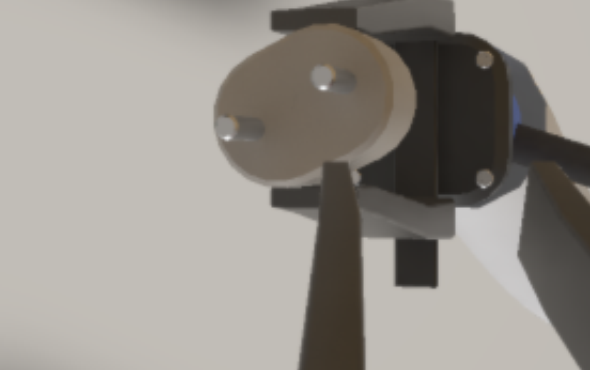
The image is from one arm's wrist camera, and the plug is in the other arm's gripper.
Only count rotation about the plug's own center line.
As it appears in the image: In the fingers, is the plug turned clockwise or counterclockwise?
counterclockwise
